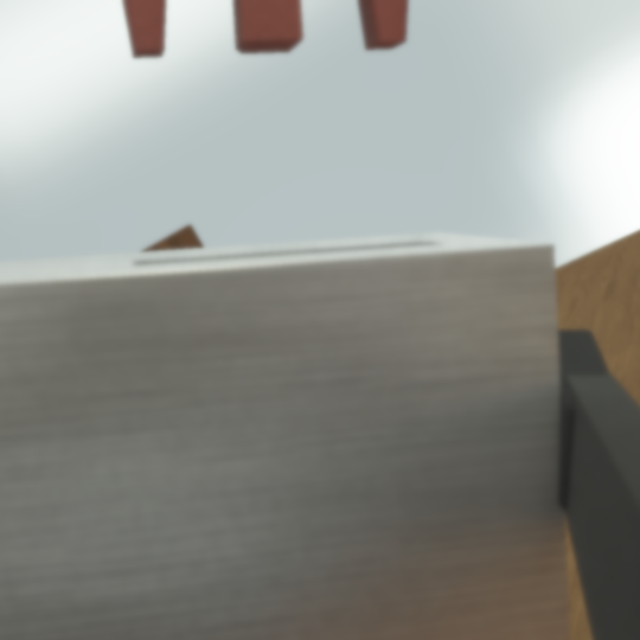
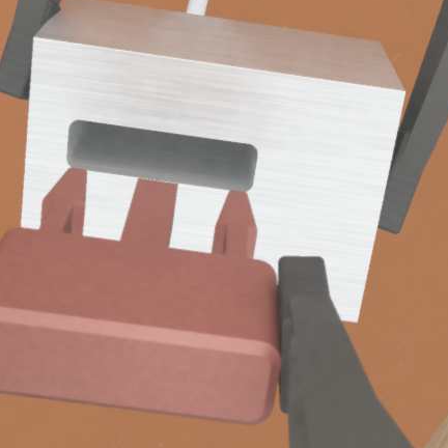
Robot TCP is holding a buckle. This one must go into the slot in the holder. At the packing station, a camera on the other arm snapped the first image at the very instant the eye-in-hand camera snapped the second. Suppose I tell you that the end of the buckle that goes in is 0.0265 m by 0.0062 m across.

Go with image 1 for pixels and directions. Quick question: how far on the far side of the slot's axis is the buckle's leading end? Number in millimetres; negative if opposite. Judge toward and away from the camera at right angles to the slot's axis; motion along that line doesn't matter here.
0.3
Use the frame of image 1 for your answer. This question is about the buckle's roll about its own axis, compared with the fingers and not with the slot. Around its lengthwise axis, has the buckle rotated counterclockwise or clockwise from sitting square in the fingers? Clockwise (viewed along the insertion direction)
Clockwise
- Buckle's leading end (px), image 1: (269, 50)
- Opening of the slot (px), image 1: (288, 252)
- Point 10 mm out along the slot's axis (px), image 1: (281, 140)
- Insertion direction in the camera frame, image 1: [0.06, 0.99, 0.12]
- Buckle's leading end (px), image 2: (155, 201)
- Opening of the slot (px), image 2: (162, 156)
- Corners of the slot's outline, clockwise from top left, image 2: (69, 118), (259, 145), (251, 193), (65, 167)
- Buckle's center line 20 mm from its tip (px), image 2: (141, 261)
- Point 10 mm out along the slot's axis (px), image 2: (156, 178)
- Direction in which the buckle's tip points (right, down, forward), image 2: [0.00, -0.41, 0.91]
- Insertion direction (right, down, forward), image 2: [0.00, -0.41, 0.91]
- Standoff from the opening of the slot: 18.0 mm
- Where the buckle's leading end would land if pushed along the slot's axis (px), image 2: (165, 159)
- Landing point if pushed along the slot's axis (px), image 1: (282, 253)
